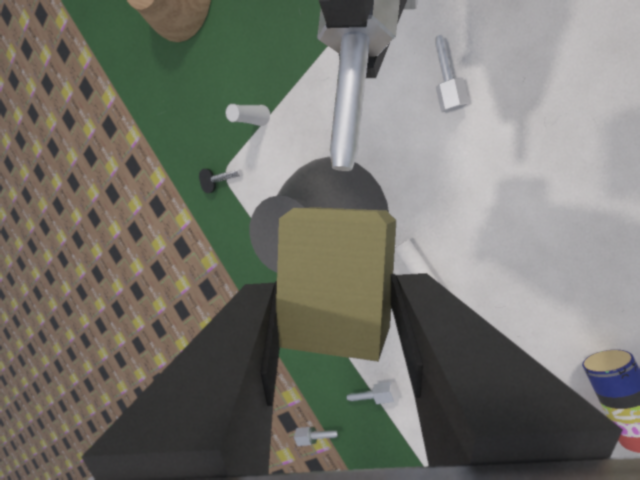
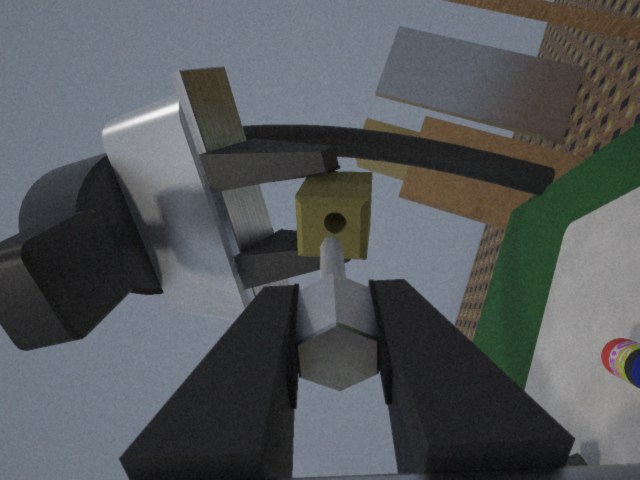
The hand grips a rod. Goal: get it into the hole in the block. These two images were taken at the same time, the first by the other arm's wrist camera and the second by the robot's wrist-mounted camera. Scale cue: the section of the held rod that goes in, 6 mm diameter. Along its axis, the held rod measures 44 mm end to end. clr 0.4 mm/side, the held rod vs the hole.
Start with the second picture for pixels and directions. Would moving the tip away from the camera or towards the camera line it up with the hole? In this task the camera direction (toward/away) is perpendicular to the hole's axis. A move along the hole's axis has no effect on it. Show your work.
The second picture: tip at (331, 241), hole at (335, 223)
The first picture: tip at (341, 168), hole at (332, 208)
Let g be the gap along the axis, d the offset away from the second picture's camera, and s the offset to the right in the second picture
s ≈ 0.4 mm
In the second picture it looks 5.2 mm out along the axis: 0.43 g + 0.9 d = 5.2
In the first picture it looks 8.5 mm out along the axis: 1.0 g - 0.01 d + 0.02 s = 8.5
Solving: g = 8.5 mm, d = 1.7 mm
Answer: towards
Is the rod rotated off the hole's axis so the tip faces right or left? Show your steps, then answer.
Tip at (331, 241)
30 mm back along its center line: (335, 310)
If it were straight, that would be at (311, 307)
The difference has a component of 23.5 px right
At about 4.83 px/mm, that's 23.5 / 4.83 = 4.9 mm
Its rear end leans asin(4.9 / 30) = 9° that way, so its tip points left
Answer: left
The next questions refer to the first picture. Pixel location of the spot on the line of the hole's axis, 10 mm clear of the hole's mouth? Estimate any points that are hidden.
(334, 160)
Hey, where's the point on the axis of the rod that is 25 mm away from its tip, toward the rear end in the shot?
(354, 52)
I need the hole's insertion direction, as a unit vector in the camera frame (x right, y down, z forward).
[-0.04, 0.99, 0.10]
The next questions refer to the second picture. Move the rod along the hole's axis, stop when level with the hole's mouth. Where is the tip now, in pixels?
(335, 228)
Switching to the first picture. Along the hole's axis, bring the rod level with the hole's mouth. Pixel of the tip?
(340, 209)
